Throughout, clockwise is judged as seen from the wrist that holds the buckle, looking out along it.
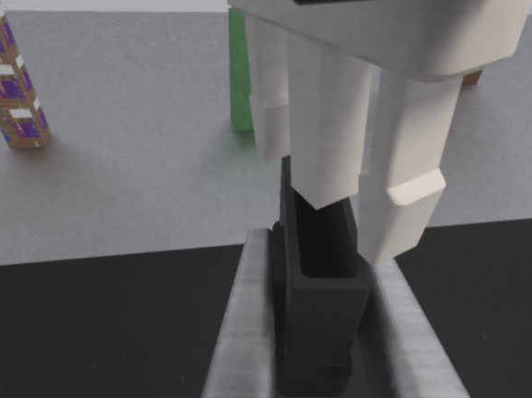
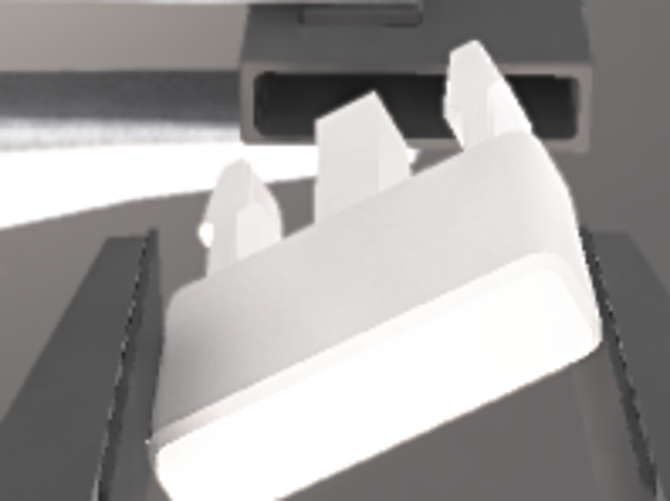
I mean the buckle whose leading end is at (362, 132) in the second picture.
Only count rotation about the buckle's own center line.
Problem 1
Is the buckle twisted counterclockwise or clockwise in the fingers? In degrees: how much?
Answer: Counterclockwise, 28 deg

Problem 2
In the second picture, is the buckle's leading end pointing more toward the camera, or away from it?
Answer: Away

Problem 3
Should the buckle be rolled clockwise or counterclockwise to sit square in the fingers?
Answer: Clockwise
